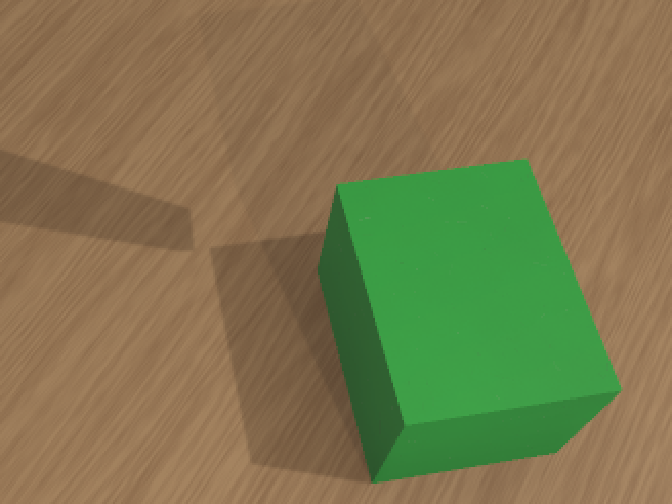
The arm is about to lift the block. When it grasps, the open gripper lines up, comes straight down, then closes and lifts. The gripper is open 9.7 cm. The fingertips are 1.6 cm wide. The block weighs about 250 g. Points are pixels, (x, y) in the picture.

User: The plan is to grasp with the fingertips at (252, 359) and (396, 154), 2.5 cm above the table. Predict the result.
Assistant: A finger catches its edge, and pushes it aside.
